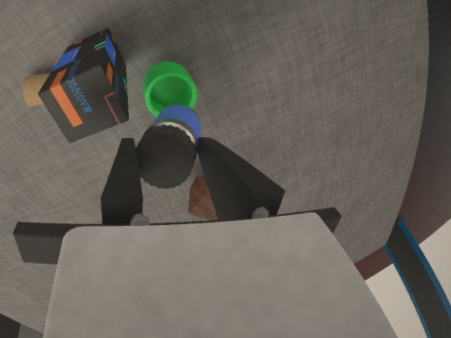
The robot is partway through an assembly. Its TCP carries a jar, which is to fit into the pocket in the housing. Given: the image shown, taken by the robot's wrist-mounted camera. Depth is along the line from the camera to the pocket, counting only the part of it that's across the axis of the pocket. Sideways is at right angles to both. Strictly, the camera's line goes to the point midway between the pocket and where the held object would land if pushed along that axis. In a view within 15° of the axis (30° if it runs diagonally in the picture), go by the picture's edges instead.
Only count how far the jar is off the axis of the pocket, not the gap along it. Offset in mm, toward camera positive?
-5.8 mm
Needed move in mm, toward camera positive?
5.8 mm
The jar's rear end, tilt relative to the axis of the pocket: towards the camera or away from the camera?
Towards
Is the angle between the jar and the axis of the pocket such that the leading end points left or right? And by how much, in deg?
Right, 11°
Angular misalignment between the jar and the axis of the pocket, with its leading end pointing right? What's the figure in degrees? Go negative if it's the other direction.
11
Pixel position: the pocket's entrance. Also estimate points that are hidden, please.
[171, 97]
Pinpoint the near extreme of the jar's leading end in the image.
[174, 106]
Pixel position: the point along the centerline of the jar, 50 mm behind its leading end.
[166, 153]
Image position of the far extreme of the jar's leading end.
[183, 142]
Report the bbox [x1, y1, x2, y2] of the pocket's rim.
[150, 77, 192, 115]
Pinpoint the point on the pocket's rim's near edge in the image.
[164, 78]
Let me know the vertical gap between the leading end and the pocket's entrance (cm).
2.74 cm
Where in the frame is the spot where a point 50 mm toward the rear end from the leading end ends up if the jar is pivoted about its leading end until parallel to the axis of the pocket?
[196, 179]
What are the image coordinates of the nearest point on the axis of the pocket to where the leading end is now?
[178, 116]
